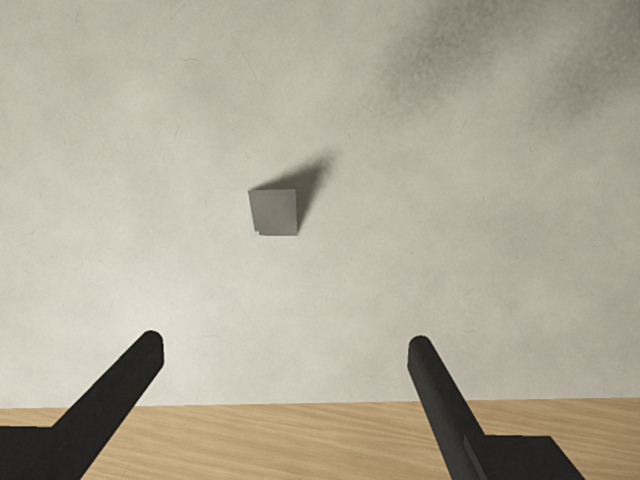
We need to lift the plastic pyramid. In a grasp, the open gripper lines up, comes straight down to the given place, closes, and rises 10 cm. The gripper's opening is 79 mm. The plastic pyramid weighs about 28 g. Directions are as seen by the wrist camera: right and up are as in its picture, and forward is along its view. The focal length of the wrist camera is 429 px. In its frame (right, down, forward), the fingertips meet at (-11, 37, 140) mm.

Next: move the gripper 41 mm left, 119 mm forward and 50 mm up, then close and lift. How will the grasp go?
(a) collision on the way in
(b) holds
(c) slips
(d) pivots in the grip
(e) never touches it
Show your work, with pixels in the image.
Open fingertips: (168, 215) and (299, 218)
Their height above the table: 44 mm
Way in: clear.
The fingers overlap it by 32 mm from their tips.
Width at the pads: 15 mm
Once gripped, the pads press on it about 10° from head-on.
Weight: about 28 g
Center of mass: (269, 217), 2 mm horizontally from the middle of where it's gripped
The pads can hold that.
Answer: b

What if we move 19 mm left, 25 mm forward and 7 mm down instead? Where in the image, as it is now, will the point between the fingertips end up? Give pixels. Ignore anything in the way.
(242, 353)

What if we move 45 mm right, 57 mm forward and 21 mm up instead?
(394, 273)

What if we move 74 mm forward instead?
(297, 313)

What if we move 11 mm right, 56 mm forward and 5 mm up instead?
(319, 308)

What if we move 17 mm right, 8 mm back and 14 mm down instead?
(339, 403)

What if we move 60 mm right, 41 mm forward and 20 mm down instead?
(435, 373)

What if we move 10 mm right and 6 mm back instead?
(318, 356)
